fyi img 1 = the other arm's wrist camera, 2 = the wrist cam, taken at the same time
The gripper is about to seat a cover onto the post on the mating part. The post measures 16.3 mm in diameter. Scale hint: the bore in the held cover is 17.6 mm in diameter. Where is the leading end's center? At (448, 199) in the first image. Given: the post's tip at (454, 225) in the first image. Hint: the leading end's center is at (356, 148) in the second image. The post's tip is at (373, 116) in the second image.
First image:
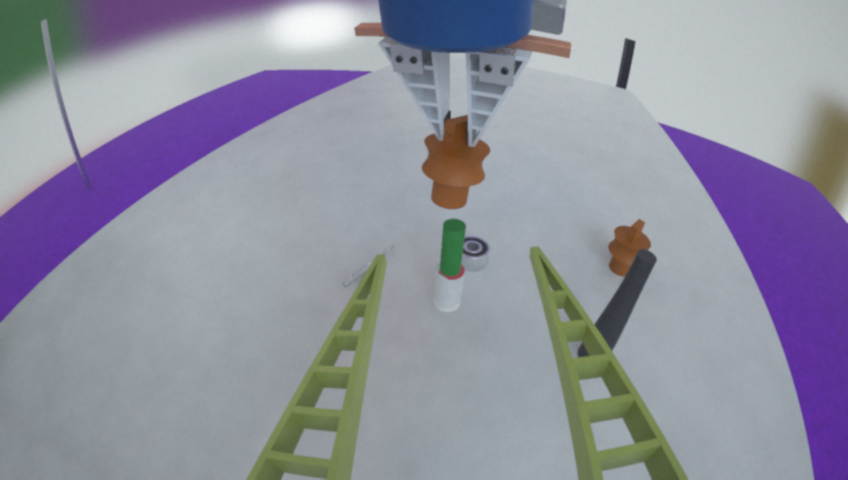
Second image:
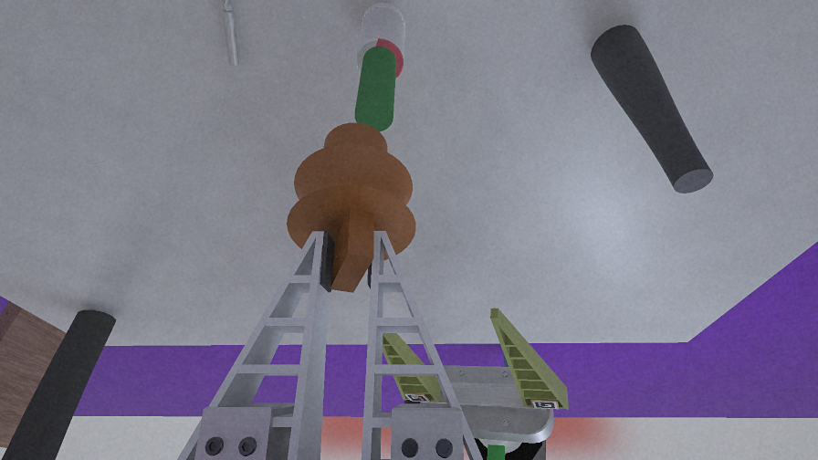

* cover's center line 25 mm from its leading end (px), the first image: (454, 166)
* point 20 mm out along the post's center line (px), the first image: (456, 200)
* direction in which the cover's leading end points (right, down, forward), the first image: [-0.10, 0.77, 0.63]
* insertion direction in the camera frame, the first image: [-0.03, 0.79, 0.62]
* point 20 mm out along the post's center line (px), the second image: (370, 148)
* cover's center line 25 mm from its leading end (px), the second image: (354, 194)
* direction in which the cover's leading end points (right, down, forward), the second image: [-0.05, -0.78, 0.62]
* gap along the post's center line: 20 mm
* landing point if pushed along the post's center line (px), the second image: (360, 117)
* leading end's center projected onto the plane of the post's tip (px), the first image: (446, 223)
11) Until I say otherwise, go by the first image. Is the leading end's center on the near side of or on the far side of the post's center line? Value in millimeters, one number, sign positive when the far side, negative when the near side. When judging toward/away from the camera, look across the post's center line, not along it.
1
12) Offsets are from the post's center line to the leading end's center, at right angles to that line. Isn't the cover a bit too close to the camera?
No
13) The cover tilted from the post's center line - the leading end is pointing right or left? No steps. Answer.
left
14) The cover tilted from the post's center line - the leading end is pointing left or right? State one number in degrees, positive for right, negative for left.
-4
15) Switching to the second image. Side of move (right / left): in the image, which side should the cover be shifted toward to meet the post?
Right
